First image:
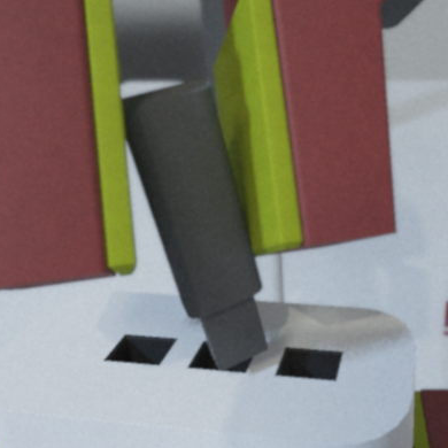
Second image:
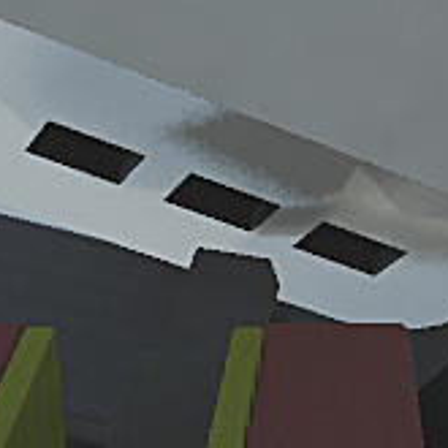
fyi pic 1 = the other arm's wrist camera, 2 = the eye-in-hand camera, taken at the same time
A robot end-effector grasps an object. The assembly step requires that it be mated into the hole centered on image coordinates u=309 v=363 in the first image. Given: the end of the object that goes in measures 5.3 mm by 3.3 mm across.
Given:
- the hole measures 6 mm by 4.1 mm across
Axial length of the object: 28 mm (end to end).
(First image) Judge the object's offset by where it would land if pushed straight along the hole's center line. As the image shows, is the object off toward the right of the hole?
No

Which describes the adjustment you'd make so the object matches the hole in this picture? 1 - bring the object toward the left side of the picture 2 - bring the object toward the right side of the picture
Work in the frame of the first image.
2

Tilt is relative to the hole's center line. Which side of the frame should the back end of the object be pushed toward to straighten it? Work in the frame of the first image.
Right

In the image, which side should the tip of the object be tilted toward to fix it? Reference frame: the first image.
Left

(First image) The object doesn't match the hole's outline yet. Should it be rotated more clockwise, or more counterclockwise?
It should be rotated more clockwise.

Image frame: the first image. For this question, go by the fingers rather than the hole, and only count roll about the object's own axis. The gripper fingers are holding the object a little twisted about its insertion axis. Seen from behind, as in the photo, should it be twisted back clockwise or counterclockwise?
Clockwise
